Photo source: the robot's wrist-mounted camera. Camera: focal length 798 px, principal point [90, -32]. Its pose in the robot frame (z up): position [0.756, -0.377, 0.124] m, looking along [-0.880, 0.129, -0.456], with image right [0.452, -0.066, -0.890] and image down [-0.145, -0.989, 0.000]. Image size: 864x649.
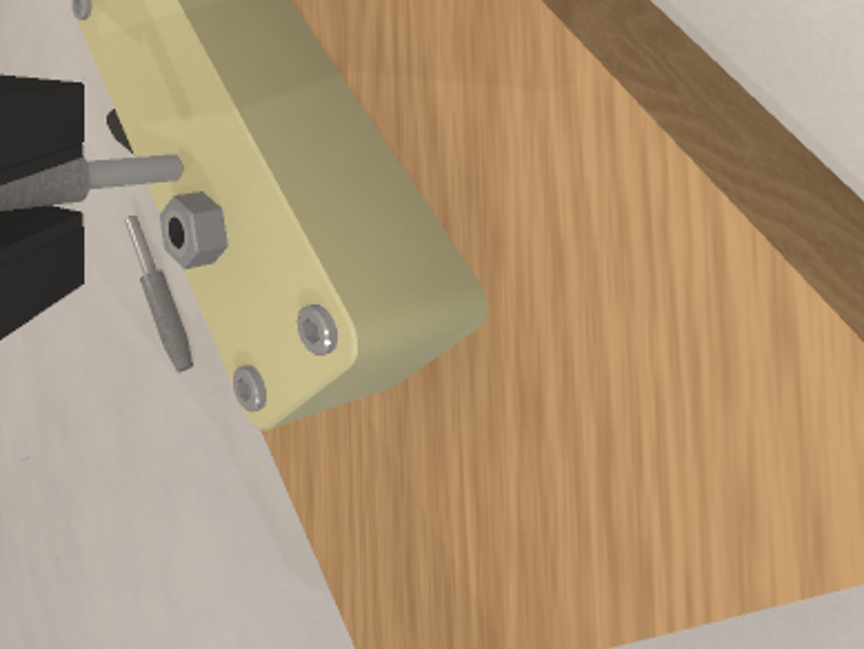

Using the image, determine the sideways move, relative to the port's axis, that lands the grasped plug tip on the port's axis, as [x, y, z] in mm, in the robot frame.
[-2.2, -10.2, 0.0]
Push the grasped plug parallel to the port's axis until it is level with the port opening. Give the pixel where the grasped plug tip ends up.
[179, 167]
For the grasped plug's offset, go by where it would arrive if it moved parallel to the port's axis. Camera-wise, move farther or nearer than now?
Farther
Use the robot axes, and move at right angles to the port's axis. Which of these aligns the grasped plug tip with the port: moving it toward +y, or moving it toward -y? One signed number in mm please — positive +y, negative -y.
-10.2
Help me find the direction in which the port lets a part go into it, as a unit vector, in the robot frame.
[0.00, 0.00, -1.00]
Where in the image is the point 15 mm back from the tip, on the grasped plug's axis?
[95, 174]
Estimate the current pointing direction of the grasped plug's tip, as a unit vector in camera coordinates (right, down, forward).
[0.86, 0.06, 0.51]
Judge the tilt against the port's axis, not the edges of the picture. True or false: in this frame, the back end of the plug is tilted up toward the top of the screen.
True
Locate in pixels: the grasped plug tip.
[177, 167]
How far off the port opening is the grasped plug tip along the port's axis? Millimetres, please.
0.3 mm
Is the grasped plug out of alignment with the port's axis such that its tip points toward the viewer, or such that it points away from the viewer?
Away
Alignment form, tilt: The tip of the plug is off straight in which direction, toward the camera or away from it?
The tip is off straight by 5° away from the camera.
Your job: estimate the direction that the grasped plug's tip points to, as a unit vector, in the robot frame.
[-0.07, -0.04, -1.00]
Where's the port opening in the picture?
[176, 232]
